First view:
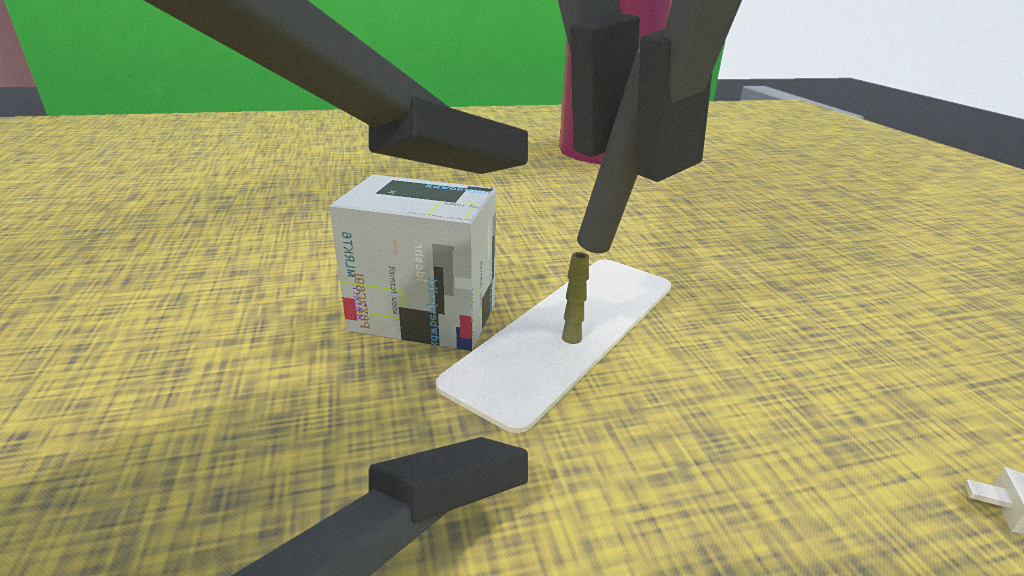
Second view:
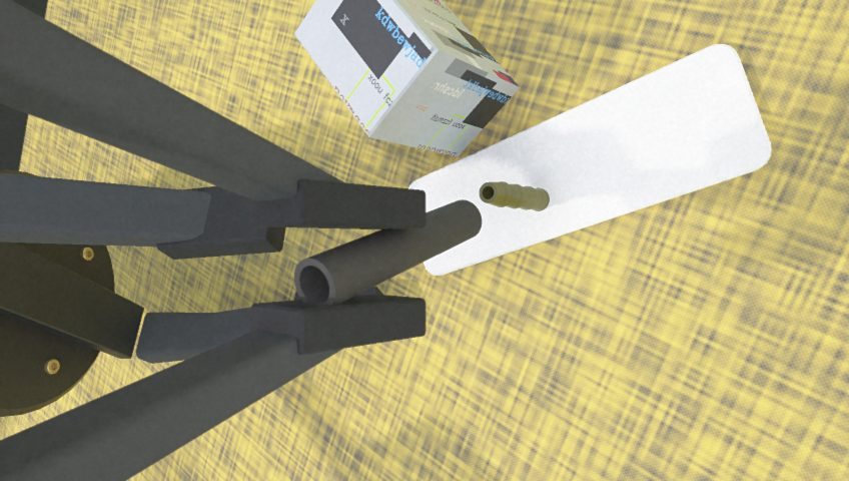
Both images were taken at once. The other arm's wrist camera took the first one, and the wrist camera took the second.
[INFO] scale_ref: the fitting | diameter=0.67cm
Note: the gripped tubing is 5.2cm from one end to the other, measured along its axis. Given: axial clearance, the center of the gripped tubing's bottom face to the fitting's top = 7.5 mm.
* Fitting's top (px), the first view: (580, 255)
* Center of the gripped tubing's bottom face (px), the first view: (593, 243)
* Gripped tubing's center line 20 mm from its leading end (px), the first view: (614, 181)
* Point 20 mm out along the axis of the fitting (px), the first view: (586, 191)
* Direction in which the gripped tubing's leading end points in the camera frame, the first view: [-0.19, 0.73, 0.66]
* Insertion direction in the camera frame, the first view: [-0.03, 0.86, 0.50]
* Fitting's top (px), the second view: (488, 192)
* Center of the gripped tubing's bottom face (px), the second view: (464, 219)
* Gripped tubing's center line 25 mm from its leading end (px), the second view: (404, 245)
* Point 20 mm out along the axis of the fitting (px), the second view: (443, 186)
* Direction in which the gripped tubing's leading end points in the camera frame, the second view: [0.57, -0.25, 0.78]
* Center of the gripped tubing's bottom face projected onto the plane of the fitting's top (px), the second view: (480, 220)
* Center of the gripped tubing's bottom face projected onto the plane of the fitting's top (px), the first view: (590, 266)
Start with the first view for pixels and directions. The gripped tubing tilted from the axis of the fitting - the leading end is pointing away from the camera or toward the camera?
Away
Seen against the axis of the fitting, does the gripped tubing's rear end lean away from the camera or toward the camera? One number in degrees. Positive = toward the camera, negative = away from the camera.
10
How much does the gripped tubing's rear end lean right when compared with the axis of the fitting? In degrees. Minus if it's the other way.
10
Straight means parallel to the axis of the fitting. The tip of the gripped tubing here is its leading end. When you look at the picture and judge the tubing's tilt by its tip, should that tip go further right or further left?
The tip should go further right.
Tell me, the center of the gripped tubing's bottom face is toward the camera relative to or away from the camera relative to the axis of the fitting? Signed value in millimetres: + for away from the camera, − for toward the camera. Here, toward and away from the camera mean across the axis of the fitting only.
-6.3
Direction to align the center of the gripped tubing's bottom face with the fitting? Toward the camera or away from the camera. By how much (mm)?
6.3 mm away
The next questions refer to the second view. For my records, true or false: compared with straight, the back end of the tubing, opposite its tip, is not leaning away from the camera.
True
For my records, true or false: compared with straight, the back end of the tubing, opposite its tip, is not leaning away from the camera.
True
